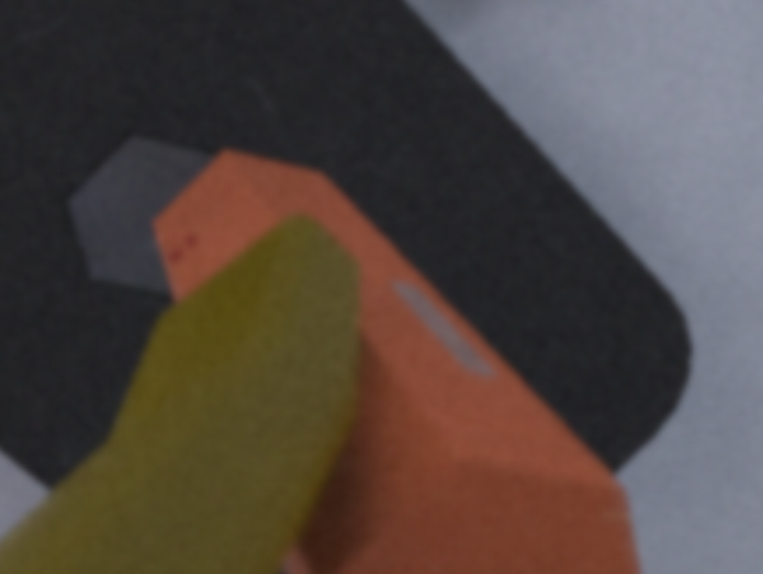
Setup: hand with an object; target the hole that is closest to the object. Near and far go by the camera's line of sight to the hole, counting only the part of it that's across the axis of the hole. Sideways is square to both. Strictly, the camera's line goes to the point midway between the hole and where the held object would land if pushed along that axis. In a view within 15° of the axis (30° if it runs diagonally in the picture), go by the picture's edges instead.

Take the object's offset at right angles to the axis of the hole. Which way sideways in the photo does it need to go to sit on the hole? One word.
left
